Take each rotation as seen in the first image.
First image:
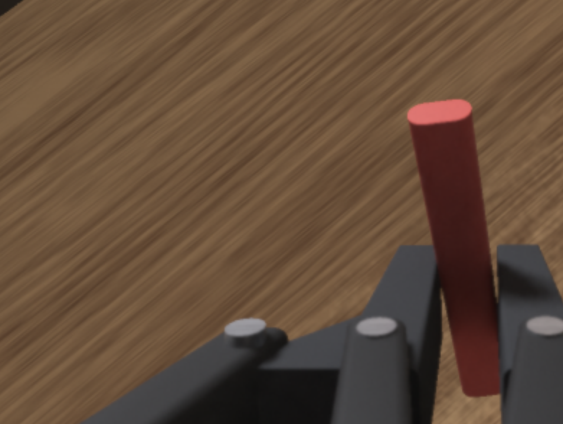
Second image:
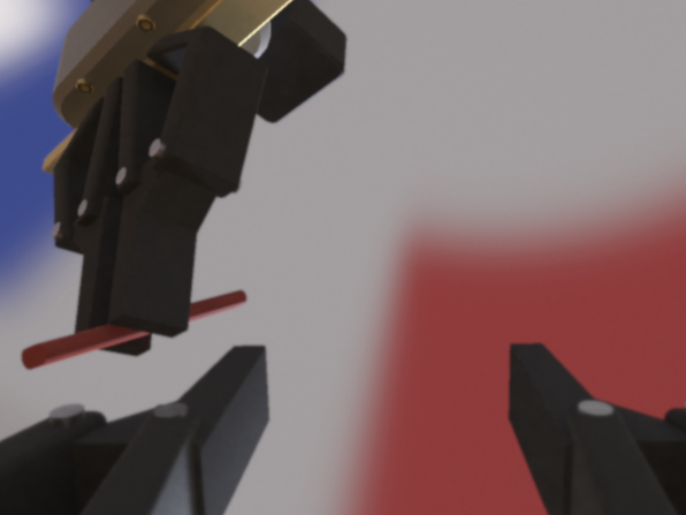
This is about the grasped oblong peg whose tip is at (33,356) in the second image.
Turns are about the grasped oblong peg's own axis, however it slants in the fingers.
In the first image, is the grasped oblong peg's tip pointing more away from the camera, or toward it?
Away
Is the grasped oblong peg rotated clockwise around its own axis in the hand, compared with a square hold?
No
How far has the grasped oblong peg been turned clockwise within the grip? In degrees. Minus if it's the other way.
-4
